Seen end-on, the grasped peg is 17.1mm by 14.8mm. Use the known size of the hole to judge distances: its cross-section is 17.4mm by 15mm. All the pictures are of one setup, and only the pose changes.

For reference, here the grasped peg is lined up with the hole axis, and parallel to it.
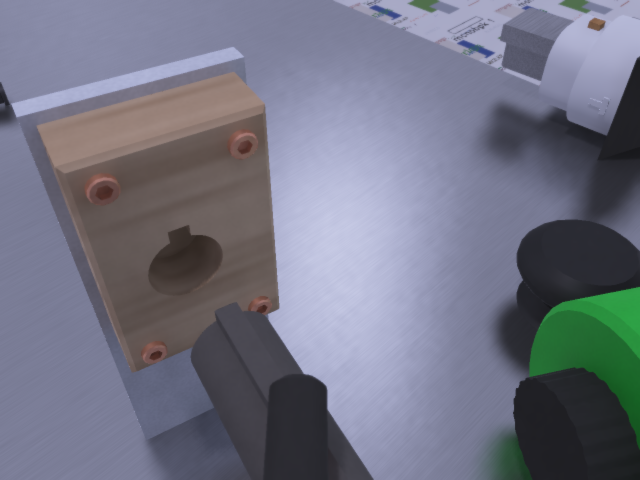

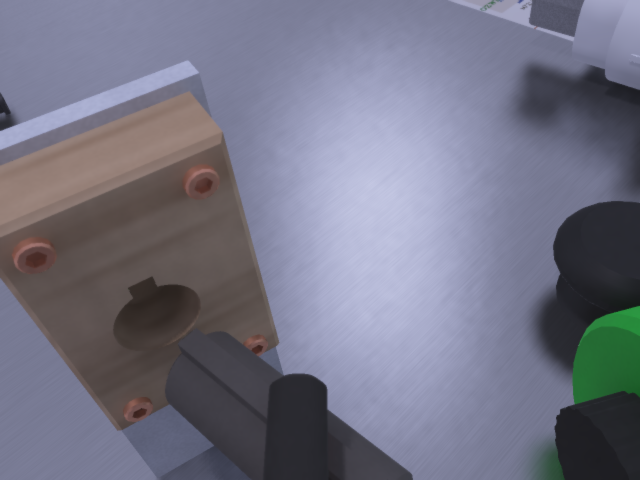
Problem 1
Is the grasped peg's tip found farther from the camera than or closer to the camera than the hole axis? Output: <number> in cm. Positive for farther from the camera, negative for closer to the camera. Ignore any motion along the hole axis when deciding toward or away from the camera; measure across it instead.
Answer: 0.62

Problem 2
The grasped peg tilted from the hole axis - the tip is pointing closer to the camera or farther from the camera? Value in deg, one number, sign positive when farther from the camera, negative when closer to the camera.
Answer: 1

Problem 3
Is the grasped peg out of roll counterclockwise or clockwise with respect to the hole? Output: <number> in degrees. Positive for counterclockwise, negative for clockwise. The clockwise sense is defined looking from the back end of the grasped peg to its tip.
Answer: -1
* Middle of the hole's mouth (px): [158, 318]
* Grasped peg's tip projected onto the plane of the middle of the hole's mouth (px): [181, 333]

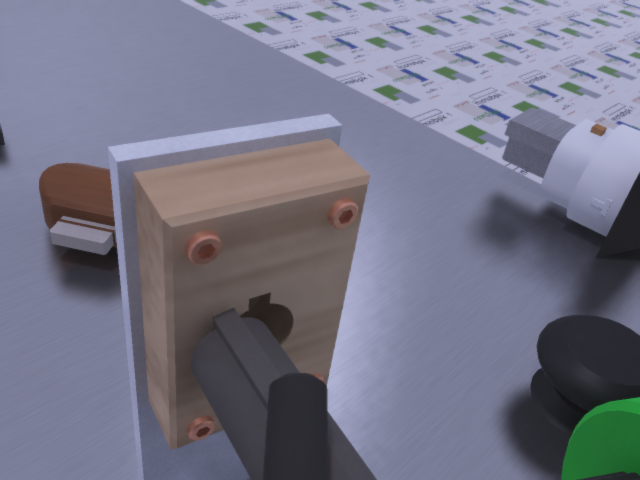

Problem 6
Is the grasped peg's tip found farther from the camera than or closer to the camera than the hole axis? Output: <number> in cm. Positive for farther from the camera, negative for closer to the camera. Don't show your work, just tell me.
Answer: -0.21

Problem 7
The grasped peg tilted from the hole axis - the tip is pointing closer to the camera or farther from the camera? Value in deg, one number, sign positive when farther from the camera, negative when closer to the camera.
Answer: 2

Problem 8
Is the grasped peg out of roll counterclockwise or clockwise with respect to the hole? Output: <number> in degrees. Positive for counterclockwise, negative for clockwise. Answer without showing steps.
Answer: 10
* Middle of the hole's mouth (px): [256, 336]
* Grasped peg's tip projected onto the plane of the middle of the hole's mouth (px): [228, 346]

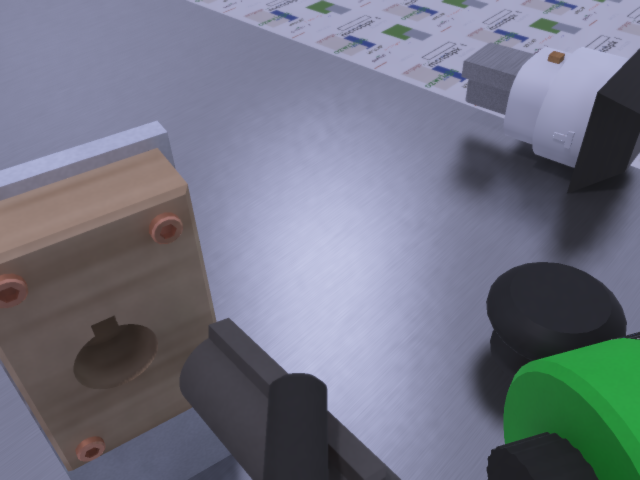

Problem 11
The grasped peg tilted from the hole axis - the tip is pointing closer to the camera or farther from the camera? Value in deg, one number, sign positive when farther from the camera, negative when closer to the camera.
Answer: 6

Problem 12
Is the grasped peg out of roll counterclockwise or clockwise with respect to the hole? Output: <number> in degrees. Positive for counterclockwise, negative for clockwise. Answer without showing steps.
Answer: -13
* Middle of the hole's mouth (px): [117, 357]
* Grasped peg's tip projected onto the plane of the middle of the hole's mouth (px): [188, 321]

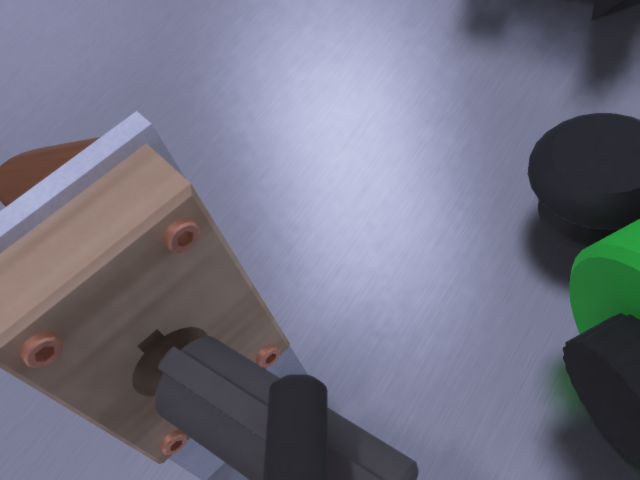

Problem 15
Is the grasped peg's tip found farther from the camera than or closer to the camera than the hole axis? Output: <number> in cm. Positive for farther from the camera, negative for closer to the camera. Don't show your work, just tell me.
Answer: -0.33

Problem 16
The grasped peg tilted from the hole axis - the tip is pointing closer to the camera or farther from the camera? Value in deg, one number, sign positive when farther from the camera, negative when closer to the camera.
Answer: -4

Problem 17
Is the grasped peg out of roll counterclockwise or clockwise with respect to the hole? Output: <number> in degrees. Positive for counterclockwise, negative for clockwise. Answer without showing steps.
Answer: 2
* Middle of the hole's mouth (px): [172, 362]
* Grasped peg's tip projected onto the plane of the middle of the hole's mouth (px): [167, 351]

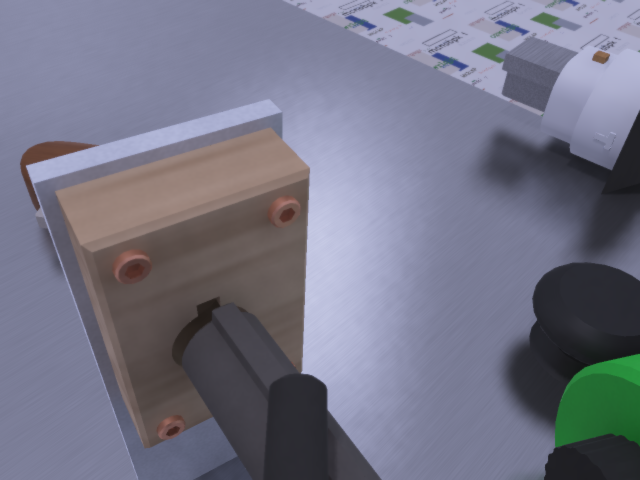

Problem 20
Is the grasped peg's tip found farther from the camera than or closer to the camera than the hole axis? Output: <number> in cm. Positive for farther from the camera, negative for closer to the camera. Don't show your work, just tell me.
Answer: -0.21

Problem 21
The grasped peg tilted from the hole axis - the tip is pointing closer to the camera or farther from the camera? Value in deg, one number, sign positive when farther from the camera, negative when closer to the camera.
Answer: -2

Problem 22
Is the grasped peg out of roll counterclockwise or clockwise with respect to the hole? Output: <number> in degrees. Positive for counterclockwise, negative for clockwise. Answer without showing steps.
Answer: -4
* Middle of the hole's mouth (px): [212, 338]
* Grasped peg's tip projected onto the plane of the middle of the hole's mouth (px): [212, 329]

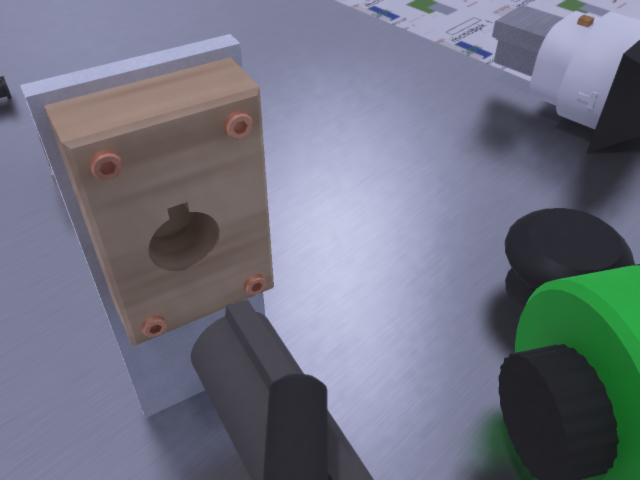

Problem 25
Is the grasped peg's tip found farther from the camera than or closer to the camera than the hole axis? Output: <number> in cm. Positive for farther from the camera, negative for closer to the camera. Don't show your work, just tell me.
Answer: -0.16

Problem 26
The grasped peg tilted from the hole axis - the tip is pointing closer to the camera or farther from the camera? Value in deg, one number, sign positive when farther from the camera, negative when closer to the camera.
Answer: 0

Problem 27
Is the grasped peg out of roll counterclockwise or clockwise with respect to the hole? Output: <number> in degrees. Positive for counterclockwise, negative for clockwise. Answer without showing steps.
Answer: -12
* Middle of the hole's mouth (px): [185, 242]
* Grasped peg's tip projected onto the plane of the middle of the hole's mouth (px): [173, 242]

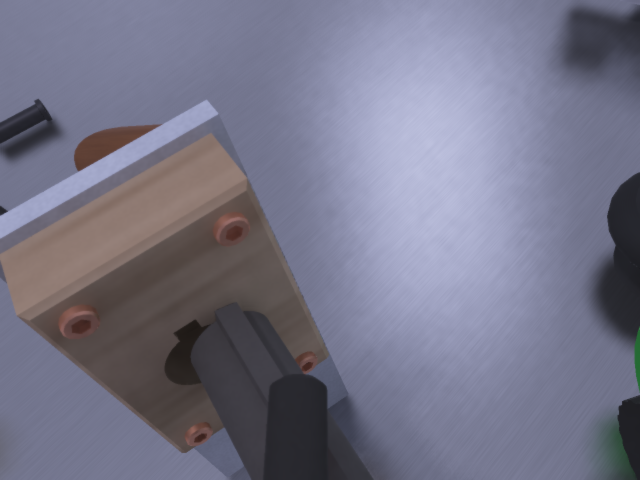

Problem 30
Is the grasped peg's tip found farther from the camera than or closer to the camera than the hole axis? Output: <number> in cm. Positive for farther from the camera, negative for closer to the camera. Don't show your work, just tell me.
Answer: -0.06

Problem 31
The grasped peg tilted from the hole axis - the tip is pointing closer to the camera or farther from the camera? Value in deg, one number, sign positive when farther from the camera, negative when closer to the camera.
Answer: 0

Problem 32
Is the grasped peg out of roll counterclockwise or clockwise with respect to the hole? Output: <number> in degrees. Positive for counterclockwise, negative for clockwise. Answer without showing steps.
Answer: -15
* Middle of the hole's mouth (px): [207, 354]
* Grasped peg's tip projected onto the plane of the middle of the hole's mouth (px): [229, 339]
